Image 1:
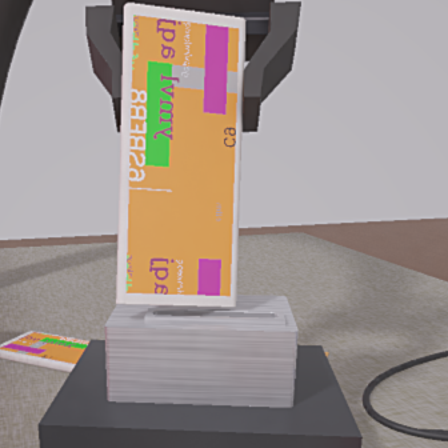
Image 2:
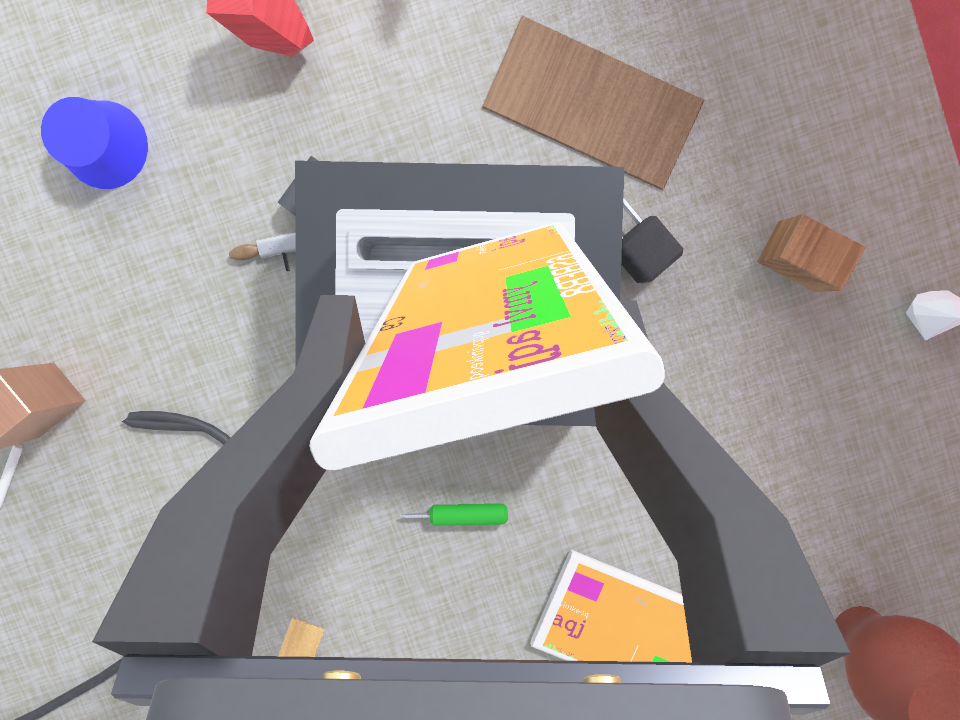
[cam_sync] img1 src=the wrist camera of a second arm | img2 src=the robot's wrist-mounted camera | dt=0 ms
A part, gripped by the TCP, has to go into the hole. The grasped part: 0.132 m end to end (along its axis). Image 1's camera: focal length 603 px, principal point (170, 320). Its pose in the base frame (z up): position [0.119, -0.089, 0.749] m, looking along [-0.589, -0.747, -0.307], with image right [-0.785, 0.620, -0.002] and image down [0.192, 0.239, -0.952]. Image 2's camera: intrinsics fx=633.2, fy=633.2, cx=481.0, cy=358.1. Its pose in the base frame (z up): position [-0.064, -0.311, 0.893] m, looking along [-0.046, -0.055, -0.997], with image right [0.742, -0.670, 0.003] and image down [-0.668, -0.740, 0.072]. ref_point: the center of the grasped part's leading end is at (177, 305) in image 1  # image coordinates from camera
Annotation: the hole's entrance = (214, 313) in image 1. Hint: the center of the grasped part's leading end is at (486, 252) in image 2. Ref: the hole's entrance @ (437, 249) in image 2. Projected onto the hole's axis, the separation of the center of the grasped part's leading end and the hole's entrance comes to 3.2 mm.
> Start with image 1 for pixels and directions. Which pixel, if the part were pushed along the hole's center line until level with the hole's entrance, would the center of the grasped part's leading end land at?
(177, 312)
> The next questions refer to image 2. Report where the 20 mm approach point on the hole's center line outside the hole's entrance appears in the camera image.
(433, 243)
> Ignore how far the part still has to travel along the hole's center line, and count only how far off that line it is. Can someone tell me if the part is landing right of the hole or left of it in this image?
It's landing right of it.
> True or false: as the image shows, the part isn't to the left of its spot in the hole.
True
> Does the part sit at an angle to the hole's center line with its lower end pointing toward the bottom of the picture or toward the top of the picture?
Up
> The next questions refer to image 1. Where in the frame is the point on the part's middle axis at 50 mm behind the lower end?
(180, 196)
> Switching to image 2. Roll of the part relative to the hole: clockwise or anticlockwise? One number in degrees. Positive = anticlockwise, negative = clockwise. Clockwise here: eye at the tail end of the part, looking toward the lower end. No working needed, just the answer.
16.7
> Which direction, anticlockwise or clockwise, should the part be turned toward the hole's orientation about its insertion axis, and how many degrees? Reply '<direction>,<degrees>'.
clockwise,16.7
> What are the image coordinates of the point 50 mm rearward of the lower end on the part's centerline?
(485, 286)
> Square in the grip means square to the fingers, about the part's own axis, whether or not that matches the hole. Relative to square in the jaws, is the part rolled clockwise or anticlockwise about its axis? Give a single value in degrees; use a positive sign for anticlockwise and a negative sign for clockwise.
16.8
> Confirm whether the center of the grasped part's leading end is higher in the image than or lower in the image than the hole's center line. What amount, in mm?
Lower, 1 mm
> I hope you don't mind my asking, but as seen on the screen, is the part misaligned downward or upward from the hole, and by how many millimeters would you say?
Downward, 1 mm
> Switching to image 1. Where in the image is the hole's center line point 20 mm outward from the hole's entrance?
(215, 271)
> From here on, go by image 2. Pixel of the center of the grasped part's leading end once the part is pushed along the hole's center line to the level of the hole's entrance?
(486, 253)
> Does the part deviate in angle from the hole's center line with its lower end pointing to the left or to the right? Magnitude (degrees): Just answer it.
Right, 0.8°
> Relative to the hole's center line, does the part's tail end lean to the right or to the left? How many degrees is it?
Left, 0.8°
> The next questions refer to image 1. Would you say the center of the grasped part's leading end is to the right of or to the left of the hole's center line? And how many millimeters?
Left, 17 mm
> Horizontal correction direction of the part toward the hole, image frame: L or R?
R
